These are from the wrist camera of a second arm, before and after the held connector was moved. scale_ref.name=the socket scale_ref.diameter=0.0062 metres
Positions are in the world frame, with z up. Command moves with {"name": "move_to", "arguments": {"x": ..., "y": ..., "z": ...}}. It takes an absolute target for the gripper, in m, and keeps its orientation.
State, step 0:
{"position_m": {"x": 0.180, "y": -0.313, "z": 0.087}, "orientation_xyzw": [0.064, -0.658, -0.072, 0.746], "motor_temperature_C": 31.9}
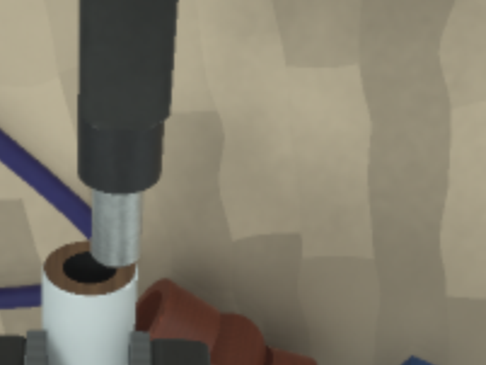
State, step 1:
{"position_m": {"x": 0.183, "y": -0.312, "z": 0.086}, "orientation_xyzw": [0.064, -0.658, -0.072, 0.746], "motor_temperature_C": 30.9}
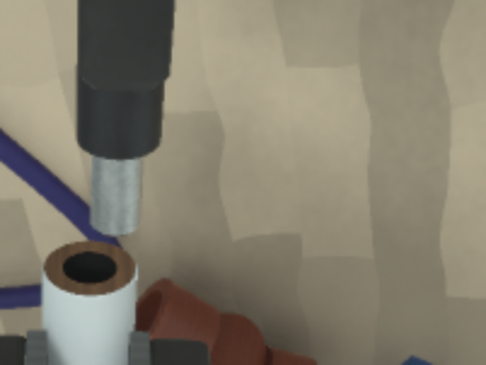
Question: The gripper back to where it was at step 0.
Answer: {"name": "move_to", "arguments": {"x": 0.180, "y": -0.313, "z": 0.087}}
